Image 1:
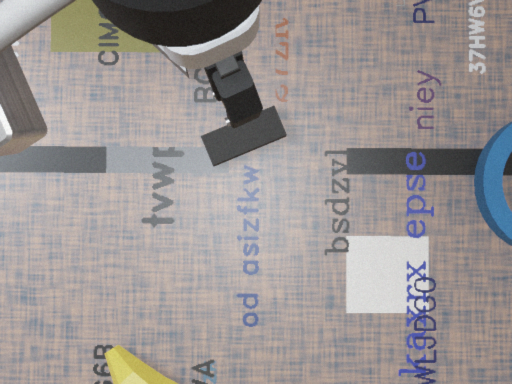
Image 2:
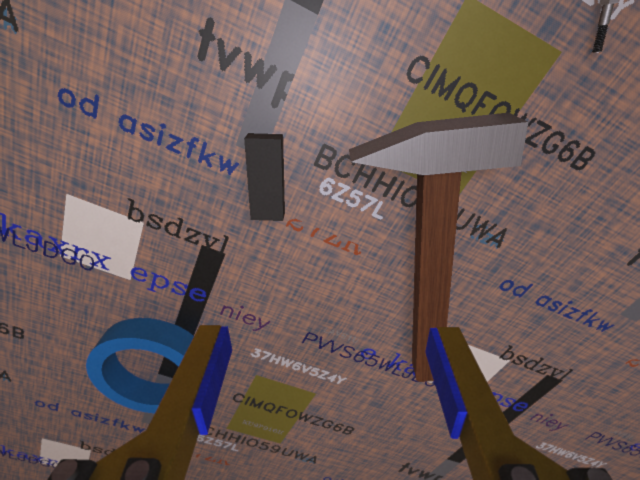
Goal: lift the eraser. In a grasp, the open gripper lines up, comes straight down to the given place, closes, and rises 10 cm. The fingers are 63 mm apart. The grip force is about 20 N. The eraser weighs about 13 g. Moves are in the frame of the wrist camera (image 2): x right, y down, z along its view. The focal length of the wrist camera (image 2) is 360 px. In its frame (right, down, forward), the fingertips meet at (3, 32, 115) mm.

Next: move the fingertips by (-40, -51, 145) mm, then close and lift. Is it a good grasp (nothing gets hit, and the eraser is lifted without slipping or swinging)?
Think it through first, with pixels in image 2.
Open fingertips: (224, 213) and (311, 213)
Their height above the table: 2 mm
Way in: clear.
The fingers overlap it by 10 mm from their tips.
Width at the pads: 22 mm
Once gripped, the pads press on it head-on.
Weight: about 13 g
Center of mass: (266, 178), 27 mm horizontally from the middle of where it's gripped
The pads can hold that.
Answer: Yes

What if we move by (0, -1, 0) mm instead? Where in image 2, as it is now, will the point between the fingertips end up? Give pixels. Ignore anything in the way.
(328, 334)

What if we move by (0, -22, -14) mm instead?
(329, 275)

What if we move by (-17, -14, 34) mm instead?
(285, 281)

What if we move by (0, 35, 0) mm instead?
(328, 447)

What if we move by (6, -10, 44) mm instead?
(339, 287)

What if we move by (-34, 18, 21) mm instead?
(238, 370)

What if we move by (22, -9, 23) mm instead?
(383, 299)

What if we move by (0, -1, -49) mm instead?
(334, 406)
